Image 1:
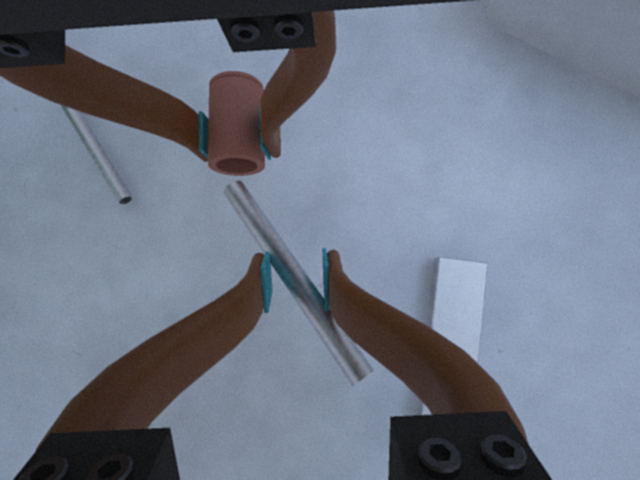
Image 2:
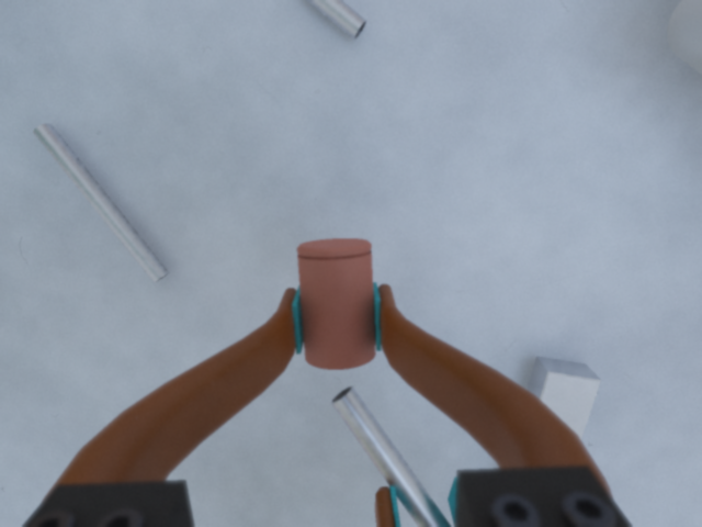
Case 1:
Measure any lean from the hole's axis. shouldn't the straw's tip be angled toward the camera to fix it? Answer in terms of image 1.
yes
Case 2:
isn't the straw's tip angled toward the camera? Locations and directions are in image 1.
no
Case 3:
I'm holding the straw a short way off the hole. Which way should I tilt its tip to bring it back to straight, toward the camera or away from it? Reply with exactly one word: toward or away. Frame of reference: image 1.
toward
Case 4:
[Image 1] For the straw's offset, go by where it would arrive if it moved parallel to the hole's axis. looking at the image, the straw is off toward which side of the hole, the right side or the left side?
the left side
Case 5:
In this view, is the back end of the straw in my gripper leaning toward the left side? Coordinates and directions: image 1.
No
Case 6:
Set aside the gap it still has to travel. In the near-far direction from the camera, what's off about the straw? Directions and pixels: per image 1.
It's too near the camera.
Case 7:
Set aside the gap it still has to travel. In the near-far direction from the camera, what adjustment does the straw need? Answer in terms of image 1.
Move it farther from the camera.
